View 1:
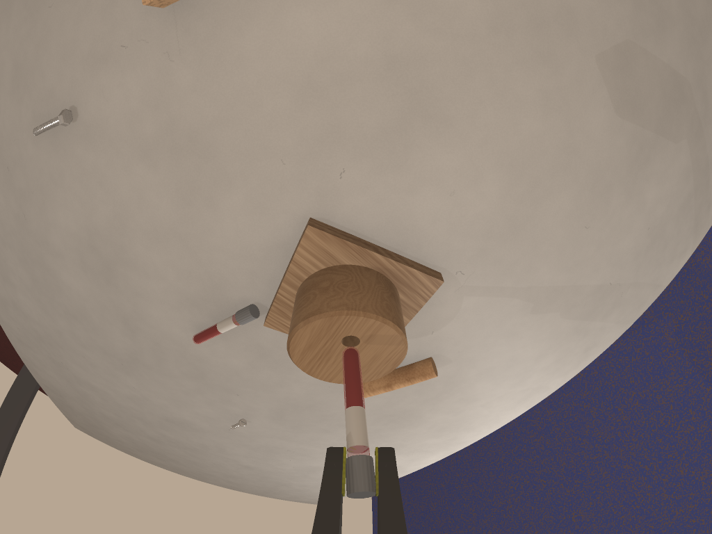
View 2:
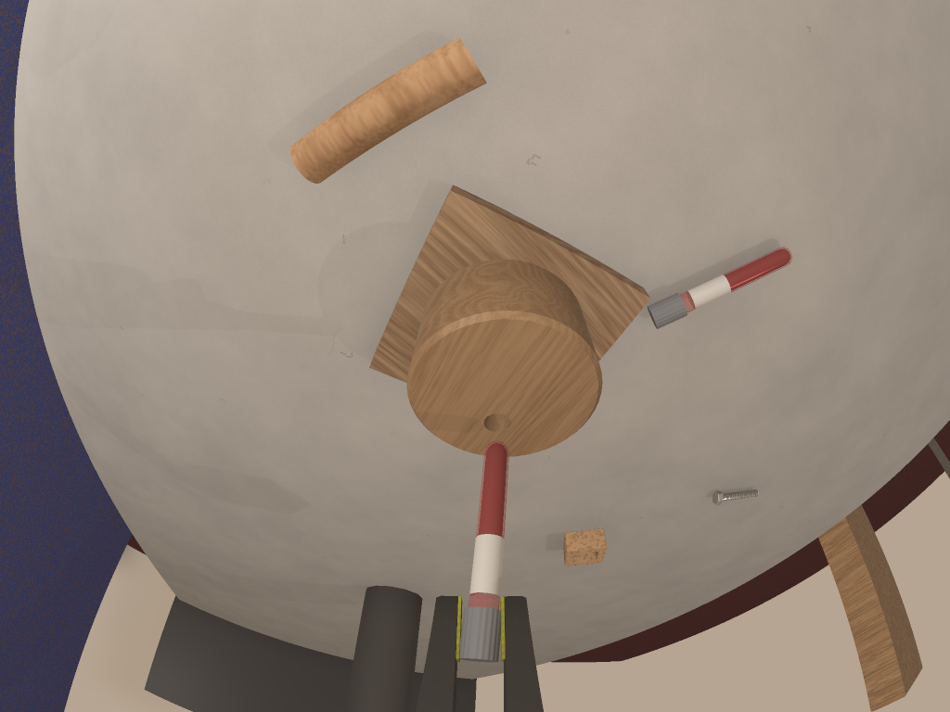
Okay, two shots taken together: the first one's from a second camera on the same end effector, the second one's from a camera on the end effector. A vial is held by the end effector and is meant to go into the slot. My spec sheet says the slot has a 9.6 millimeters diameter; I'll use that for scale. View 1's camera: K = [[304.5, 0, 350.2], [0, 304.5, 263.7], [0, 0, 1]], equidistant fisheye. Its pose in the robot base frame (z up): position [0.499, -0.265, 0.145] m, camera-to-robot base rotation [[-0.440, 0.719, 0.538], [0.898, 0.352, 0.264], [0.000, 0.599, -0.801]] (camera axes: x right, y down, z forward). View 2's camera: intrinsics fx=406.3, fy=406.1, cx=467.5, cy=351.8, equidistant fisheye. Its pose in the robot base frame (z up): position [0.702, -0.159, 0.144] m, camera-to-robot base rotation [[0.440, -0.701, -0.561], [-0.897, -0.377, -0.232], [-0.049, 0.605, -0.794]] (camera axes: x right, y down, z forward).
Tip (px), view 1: [350, 348]
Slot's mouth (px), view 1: [350, 341]
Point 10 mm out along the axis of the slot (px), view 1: [350, 357]
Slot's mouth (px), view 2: [497, 423]
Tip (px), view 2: [497, 443]
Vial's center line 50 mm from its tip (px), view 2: [485, 584]
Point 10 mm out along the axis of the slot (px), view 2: [497, 444]
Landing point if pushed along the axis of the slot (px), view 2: [497, 428]
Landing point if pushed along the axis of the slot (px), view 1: [350, 338]

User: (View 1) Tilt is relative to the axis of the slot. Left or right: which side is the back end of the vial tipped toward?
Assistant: Right

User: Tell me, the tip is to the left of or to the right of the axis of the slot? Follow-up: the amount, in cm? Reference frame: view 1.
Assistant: Left, 0.02 cm

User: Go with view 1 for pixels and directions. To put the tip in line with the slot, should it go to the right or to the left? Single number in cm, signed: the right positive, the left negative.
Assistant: 0.02

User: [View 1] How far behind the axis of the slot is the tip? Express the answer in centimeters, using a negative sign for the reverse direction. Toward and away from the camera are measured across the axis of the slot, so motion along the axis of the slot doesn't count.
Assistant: -0.28

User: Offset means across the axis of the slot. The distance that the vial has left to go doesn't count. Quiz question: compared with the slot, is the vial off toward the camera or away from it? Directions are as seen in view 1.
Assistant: Toward it

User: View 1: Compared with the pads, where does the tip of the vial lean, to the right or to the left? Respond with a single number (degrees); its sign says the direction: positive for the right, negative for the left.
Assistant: -5

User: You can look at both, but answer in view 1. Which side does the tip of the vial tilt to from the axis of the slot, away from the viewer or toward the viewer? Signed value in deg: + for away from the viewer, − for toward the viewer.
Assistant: 5

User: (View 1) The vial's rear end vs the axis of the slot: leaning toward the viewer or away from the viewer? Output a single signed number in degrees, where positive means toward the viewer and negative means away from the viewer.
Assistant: 5

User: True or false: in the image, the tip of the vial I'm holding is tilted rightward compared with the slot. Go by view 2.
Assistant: True

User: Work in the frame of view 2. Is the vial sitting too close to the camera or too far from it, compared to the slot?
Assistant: Too far

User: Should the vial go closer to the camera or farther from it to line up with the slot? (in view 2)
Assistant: Closer

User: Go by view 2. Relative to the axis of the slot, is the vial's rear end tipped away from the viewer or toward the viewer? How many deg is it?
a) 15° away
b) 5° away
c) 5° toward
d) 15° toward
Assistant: b

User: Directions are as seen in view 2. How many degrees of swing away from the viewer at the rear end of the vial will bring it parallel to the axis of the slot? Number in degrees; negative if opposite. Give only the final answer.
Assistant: -5
